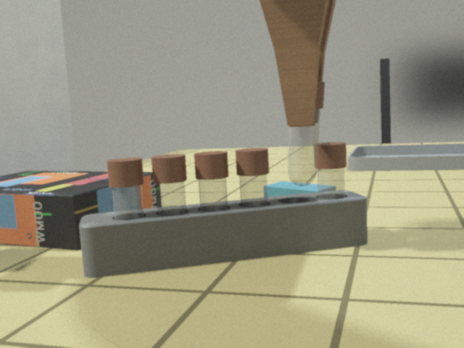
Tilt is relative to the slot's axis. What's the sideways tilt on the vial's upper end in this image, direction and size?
Right, 5°
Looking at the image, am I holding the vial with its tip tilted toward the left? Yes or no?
Yes
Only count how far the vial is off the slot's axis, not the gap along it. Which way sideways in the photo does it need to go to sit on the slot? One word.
left
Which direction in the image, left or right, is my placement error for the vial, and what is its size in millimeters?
Right, 4 mm
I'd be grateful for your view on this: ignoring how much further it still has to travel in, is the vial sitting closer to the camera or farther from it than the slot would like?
closer
